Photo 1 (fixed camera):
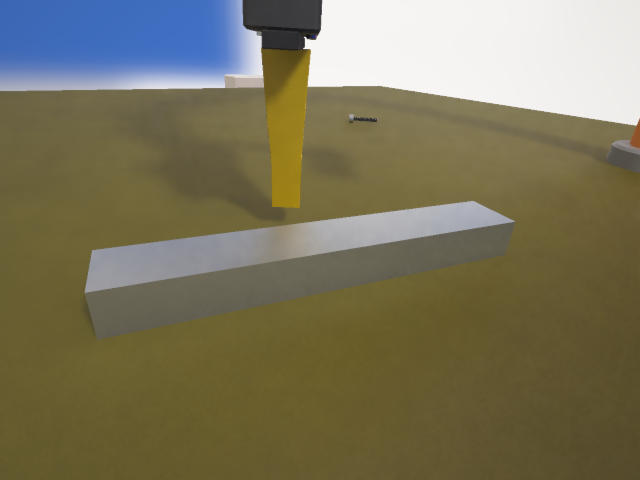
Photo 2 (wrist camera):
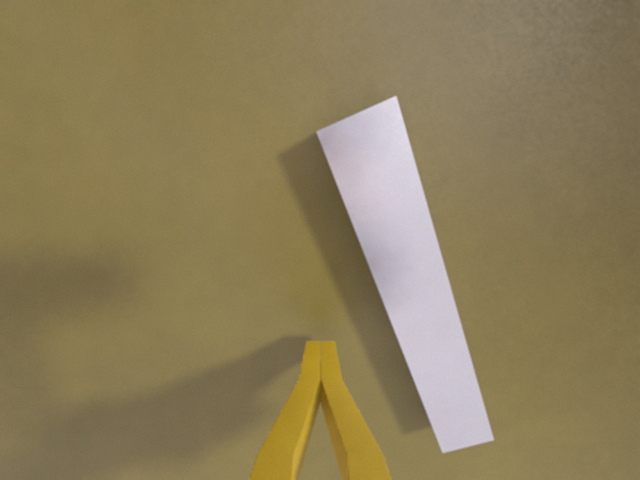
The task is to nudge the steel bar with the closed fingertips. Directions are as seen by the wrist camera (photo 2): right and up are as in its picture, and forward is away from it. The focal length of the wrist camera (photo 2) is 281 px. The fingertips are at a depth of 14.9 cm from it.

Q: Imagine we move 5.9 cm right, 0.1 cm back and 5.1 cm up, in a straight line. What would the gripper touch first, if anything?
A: The steel bar
